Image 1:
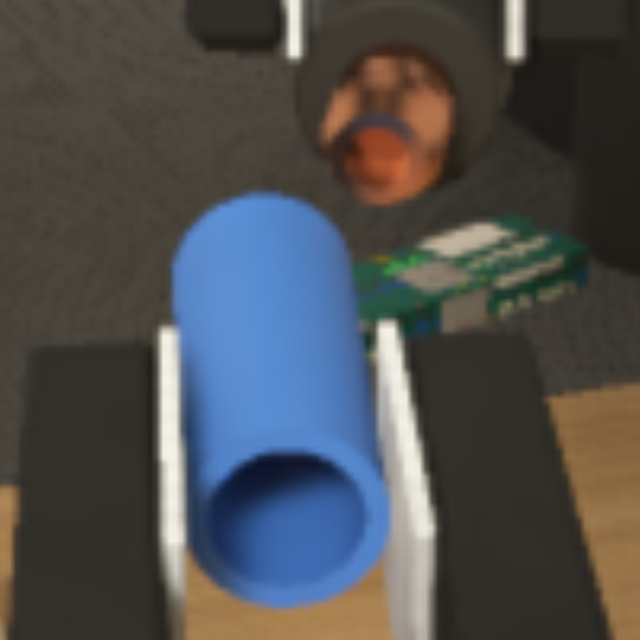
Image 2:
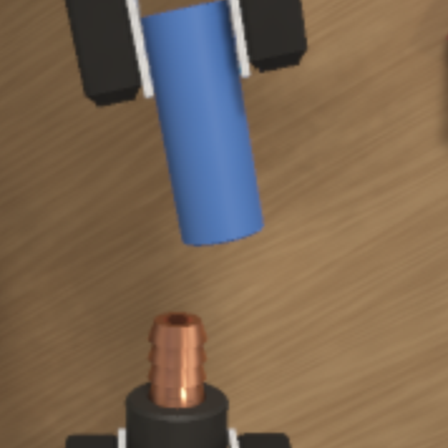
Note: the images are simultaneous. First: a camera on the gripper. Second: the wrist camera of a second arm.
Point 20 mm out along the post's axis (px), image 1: (340, 271)
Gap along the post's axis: 11 mm
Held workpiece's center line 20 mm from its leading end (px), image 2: (198, 92)
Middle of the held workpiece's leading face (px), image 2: (223, 235)
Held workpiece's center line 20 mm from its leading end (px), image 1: (276, 422)
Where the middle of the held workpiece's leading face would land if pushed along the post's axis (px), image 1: (287, 210)
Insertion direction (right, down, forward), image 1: [0.20, -0.41, 0.89]
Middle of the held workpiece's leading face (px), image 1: (262, 274)
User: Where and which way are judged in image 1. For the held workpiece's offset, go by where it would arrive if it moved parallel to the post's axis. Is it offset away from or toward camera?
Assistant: Away
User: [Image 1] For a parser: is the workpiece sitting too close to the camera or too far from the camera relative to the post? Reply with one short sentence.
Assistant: It is too far from the camera.
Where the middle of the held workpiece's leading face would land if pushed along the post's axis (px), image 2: (220, 310)
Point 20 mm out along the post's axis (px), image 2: (179, 180)
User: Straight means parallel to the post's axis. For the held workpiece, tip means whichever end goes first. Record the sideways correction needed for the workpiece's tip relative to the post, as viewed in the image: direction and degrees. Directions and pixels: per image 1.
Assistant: Right, 12°
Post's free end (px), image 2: (177, 319)
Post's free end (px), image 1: (377, 158)
